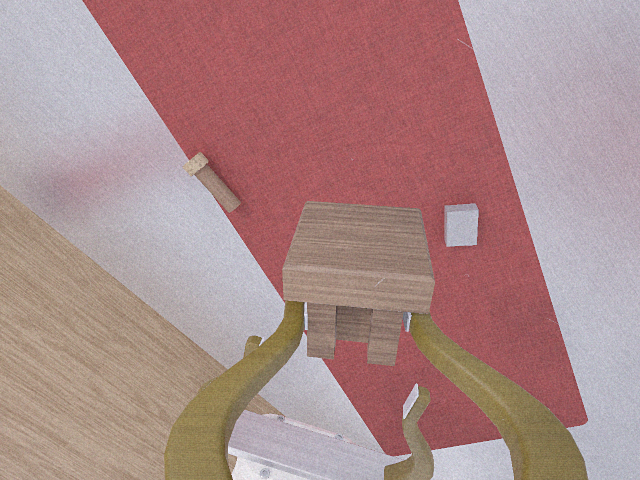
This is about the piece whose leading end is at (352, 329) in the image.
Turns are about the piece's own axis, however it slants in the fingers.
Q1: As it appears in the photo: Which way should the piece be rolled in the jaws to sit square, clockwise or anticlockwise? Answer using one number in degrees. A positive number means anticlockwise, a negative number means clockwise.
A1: 6.8
